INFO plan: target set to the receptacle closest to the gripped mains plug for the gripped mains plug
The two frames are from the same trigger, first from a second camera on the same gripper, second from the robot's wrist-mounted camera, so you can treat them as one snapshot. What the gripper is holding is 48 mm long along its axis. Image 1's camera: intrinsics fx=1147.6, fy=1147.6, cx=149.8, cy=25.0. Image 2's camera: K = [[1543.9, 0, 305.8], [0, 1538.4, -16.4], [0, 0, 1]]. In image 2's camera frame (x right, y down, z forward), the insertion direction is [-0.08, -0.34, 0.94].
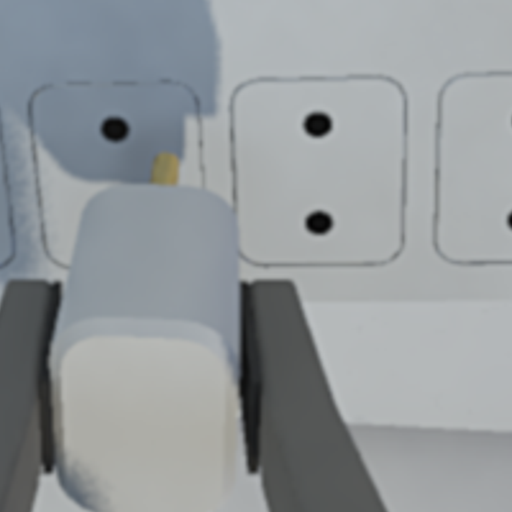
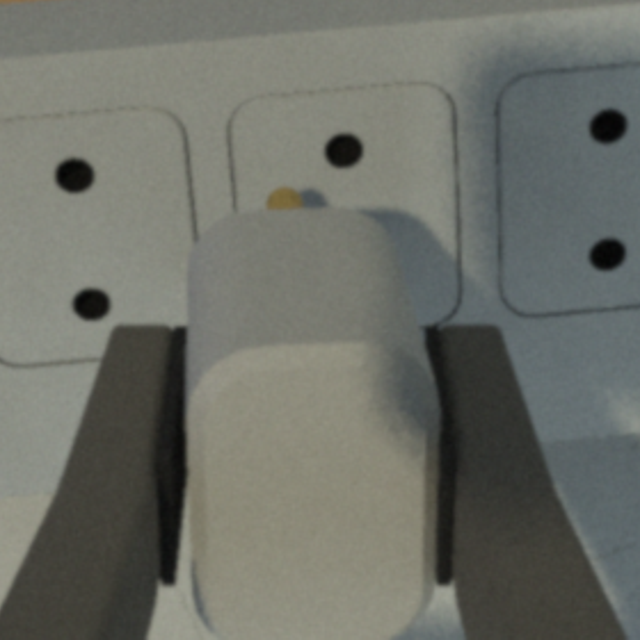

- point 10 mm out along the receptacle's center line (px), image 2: [356, 255]
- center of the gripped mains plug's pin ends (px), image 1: [166, 212]
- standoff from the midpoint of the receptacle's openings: 12 mm
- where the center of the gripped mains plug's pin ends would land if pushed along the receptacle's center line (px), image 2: [279, 224]
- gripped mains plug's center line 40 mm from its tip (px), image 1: [148, 385]
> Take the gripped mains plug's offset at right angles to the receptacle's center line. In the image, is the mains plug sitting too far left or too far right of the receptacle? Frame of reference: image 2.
Left
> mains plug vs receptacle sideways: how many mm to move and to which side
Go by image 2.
9 mm, right
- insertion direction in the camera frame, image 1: [0.08, -0.36, 0.93]
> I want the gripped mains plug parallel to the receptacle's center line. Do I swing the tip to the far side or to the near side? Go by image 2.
near side
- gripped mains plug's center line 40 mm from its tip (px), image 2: [308, 460]
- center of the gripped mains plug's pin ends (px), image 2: [285, 273]
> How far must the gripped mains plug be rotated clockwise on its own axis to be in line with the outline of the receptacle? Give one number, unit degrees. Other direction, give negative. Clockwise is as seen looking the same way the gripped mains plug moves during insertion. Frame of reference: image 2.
-3.7
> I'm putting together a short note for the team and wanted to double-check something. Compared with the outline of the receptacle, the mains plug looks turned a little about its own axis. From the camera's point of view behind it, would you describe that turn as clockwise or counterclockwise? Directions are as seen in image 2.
Clockwise
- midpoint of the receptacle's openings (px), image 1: [119, 178]
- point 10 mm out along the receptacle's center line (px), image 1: [112, 207]
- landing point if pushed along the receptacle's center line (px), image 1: [170, 176]
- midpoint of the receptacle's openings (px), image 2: [347, 216]
